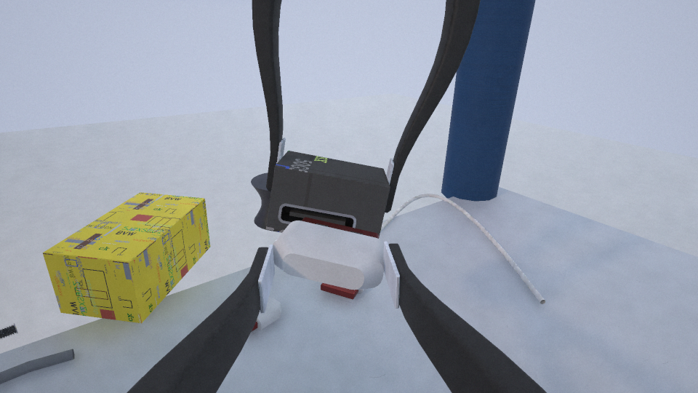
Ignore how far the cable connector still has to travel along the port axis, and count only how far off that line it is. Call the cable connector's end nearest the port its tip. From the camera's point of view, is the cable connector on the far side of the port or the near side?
The near side
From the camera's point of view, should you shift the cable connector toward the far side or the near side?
The far side
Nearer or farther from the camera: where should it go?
farther
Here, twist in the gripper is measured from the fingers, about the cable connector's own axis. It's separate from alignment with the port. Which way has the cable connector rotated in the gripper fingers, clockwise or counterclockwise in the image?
Clockwise
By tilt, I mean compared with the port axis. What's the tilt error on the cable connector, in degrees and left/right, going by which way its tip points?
7° right
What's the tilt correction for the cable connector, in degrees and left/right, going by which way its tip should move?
7° left
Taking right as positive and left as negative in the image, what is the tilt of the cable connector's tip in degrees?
7°
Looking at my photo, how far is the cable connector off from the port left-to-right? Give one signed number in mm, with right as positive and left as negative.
+10 mm
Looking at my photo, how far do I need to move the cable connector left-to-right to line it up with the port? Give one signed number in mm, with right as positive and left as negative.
-10 mm
